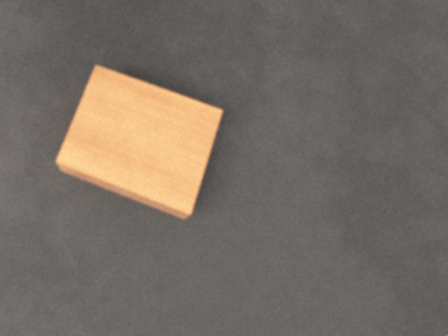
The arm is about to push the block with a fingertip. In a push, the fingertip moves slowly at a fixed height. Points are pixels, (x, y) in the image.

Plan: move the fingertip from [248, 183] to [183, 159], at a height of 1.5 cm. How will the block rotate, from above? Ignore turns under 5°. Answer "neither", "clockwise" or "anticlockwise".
neither
